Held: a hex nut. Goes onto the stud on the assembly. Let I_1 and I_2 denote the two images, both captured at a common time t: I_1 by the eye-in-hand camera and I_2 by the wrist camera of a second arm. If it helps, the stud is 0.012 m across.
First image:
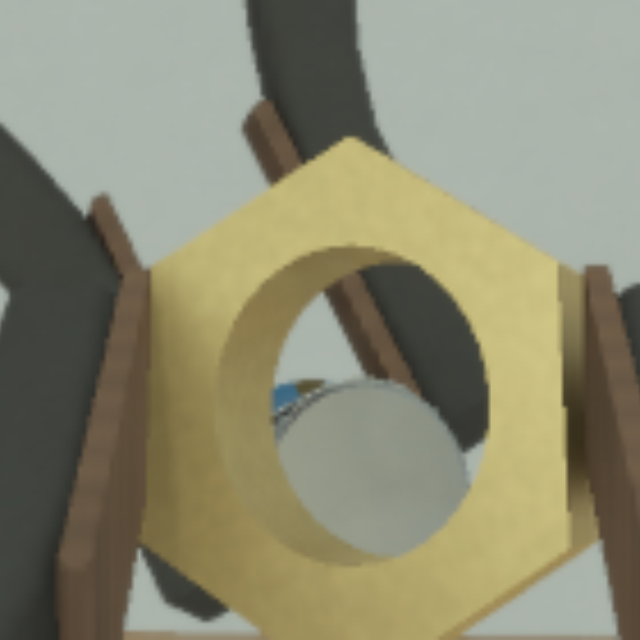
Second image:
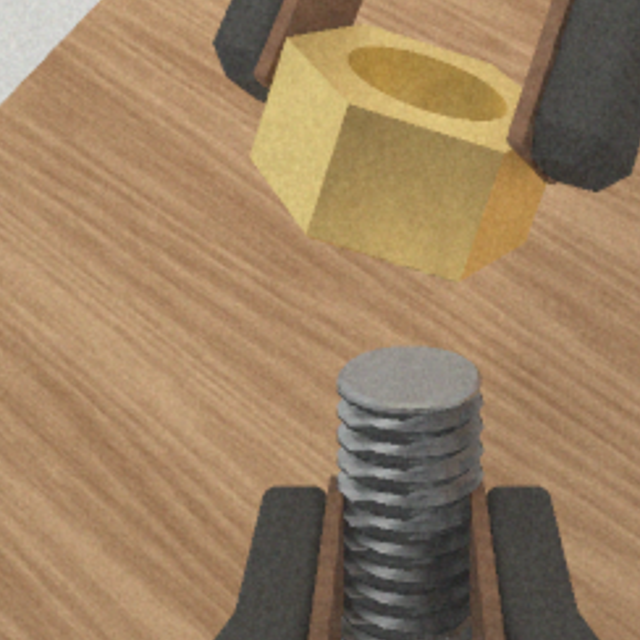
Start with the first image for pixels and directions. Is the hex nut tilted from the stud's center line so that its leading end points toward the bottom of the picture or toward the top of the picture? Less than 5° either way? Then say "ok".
ok
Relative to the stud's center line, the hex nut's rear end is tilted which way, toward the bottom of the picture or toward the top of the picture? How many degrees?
down, 1°
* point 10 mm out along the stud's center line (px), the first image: [390, 498]
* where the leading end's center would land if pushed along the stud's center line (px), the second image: [386, 391]
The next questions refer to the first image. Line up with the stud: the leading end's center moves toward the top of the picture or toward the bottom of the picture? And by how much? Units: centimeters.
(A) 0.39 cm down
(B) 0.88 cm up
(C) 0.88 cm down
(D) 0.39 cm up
A
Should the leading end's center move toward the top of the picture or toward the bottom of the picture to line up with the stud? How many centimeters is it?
down, 0.39 cm
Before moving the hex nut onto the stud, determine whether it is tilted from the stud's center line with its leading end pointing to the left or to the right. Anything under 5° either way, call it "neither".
right
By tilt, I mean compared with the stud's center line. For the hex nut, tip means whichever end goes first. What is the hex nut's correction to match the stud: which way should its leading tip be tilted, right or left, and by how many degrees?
Left, 20 degrees
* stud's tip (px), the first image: [366, 500]
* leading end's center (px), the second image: [386, 203]
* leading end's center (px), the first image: [397, 405]
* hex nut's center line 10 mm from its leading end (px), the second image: [426, 84]
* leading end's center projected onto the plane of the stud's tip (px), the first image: [362, 417]
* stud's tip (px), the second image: [409, 372]
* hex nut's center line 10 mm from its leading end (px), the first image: [350, 400]
